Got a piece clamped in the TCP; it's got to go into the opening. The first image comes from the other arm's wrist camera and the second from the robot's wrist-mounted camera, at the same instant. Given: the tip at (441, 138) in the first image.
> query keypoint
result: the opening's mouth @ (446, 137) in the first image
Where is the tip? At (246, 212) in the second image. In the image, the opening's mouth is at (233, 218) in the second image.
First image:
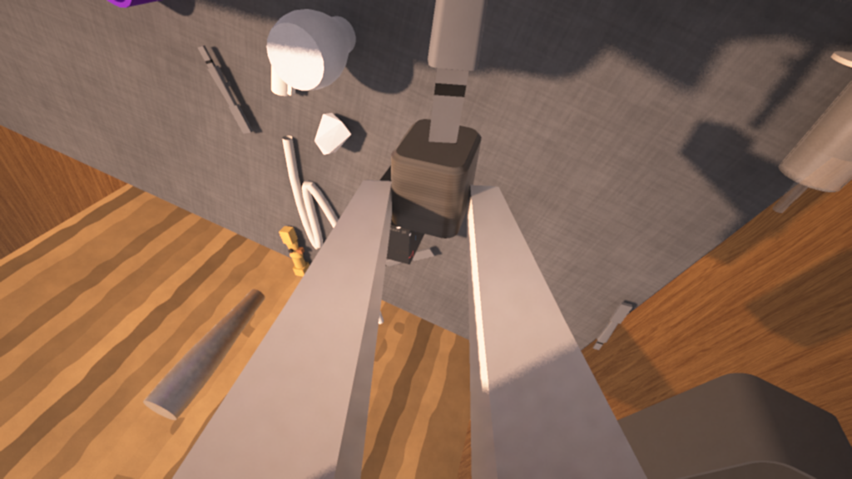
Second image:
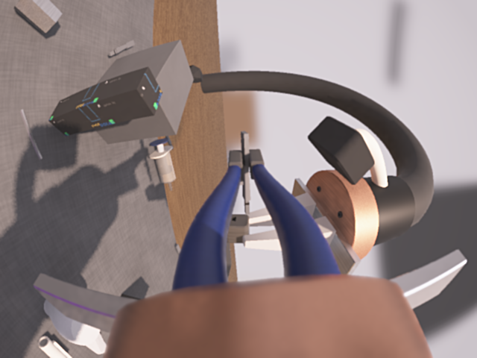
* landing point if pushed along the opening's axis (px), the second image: (247, 218)
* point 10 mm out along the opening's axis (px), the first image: (451, 86)
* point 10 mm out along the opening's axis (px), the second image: (233, 207)
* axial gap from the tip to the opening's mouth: 5 mm
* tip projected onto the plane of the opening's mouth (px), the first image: (439, 163)
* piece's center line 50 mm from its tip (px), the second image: (244, 142)
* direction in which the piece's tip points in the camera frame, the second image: [0.04, 0.89, 0.46]
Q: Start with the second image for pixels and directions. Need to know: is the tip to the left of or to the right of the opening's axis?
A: right
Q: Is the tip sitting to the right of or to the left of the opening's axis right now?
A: right
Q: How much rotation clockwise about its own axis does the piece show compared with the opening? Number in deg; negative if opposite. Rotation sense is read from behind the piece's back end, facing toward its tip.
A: -21
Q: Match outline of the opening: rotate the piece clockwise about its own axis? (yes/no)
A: yes
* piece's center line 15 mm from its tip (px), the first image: (455, 42)
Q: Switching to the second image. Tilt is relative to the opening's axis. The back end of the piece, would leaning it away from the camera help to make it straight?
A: No
